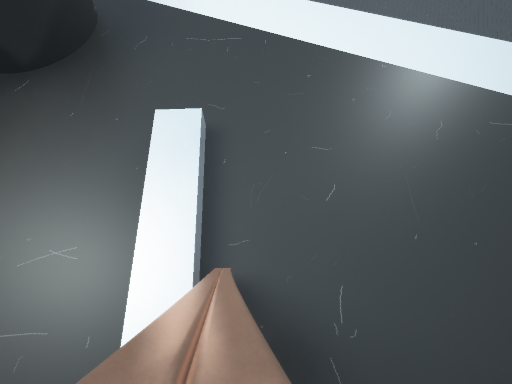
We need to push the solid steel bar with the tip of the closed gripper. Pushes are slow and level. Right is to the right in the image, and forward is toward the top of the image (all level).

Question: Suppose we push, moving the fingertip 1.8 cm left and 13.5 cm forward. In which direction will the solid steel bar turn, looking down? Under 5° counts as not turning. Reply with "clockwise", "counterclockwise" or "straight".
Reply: straight

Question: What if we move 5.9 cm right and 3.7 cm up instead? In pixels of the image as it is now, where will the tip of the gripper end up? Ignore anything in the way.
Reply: (360, 258)

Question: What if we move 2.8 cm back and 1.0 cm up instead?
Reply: (217, 337)
